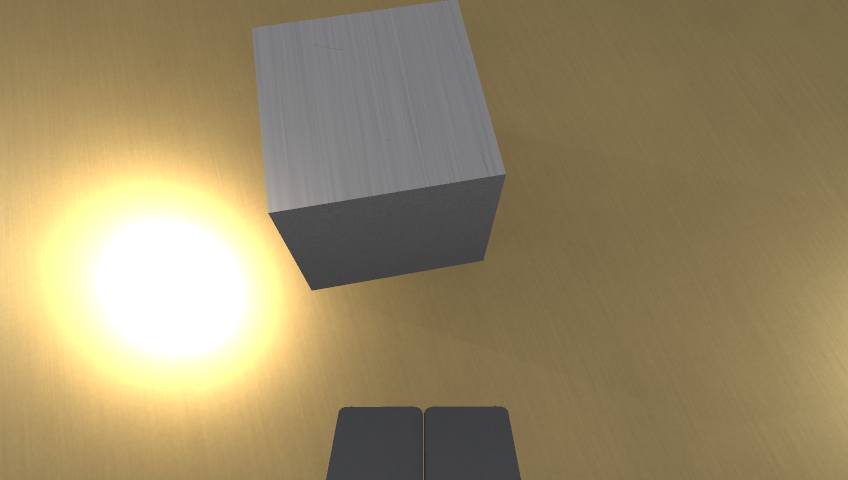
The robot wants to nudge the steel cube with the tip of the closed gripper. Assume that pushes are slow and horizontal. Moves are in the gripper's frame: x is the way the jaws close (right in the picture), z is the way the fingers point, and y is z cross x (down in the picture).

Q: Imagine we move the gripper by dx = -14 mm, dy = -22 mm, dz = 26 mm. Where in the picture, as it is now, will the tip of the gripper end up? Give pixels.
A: (346, 223)

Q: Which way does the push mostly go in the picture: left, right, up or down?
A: up

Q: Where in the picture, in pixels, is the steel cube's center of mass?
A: (379, 155)

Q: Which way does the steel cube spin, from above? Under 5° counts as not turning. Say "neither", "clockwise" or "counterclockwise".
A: clockwise
